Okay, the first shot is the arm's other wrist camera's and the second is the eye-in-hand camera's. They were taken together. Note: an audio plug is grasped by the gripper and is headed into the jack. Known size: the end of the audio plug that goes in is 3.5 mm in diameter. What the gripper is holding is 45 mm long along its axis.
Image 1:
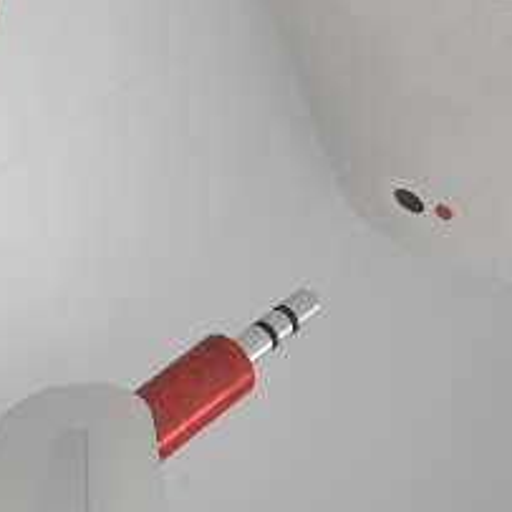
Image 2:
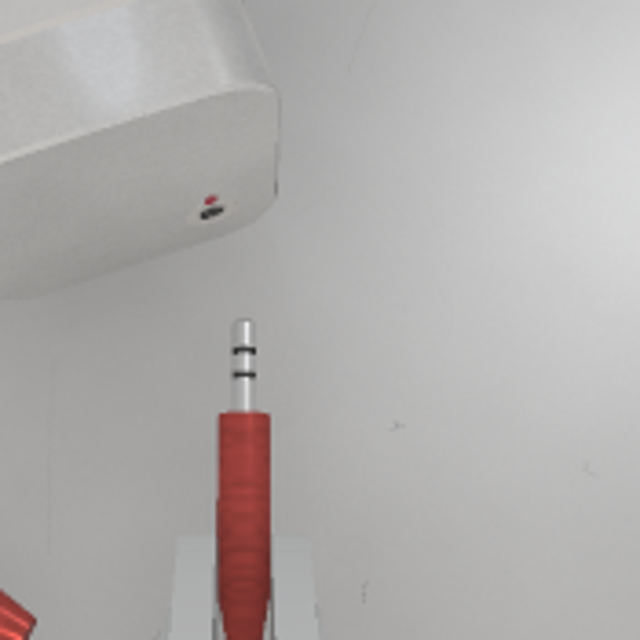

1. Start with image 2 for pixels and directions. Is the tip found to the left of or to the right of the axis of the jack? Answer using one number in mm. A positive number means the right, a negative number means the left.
-1.1
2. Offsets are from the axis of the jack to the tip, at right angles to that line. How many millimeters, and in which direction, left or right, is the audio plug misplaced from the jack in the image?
1.1 mm, left
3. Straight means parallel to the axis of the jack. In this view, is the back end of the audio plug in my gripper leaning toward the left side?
Yes
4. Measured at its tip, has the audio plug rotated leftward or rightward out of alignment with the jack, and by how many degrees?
Rightward, 19°
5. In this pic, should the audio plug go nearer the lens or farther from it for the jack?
Nearer
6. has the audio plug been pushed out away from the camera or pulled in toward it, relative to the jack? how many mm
pushed out away from the camera, 1.8 mm
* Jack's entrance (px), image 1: (409, 200)
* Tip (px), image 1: (310, 300)
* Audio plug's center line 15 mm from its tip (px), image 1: (222, 369)
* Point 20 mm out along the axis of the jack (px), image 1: (310, 331)
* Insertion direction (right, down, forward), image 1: [0.59, -0.76, 0.26]
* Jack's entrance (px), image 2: (211, 212)
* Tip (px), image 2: (244, 321)
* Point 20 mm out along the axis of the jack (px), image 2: (257, 335)
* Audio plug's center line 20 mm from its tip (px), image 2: (243, 459)
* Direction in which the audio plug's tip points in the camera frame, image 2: [0.00, -0.99, 0.11]
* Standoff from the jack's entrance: 16.9 mm
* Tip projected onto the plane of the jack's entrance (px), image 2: (206, 219)
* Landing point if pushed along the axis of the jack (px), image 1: (393, 191)
